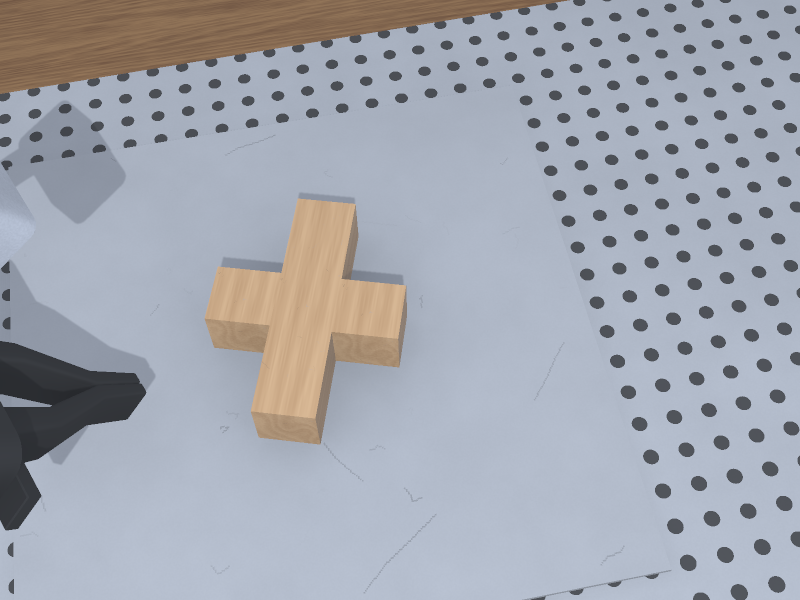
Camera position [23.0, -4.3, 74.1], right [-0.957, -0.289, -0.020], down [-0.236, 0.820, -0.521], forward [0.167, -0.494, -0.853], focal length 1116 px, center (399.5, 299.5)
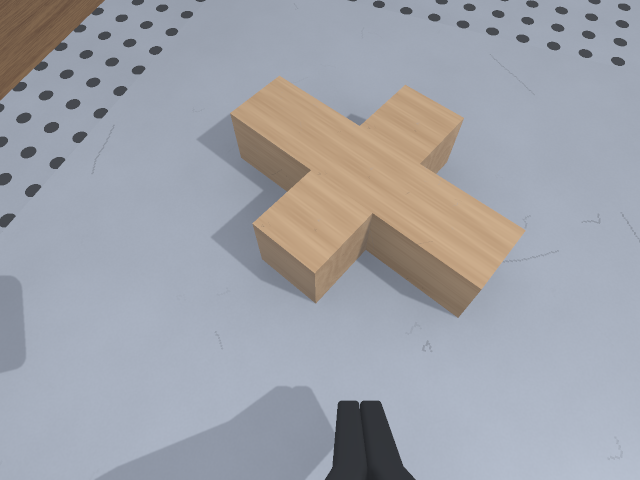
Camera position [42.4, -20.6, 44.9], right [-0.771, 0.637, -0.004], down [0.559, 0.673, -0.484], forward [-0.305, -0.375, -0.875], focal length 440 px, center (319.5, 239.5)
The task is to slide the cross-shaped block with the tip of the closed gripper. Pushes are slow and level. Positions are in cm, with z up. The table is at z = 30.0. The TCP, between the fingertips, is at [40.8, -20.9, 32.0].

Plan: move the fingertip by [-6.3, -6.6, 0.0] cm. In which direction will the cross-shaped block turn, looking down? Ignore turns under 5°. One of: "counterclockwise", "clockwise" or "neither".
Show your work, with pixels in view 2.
The push goes from [359, 428] to [367, 163].
In view 2, it goes mostly up.
The center of mass is at [362, 188]. Projected to the push's height, it's at [364, 178].
The push's line passes through the center of mass.
Pushing up, through the center of mass, slides it with almost no turn.
Answer: neither
